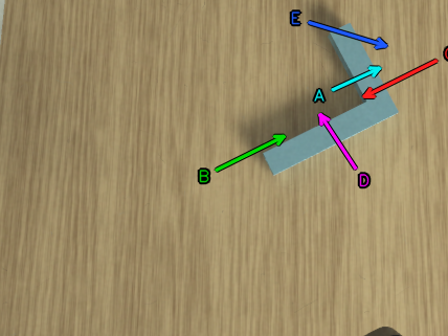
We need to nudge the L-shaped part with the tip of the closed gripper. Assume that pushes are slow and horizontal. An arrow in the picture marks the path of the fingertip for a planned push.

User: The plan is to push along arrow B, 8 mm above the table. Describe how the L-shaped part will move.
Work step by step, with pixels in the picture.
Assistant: The push goes from (216, 169) to (283, 136).
In the picture, it goes mostly right.
The center of mass is at (340, 107).
The push's line passes through the center of mass.
Pushing right, through the center of mass, slides it with almost no turn.
Answer: It slides along with almost no turn.
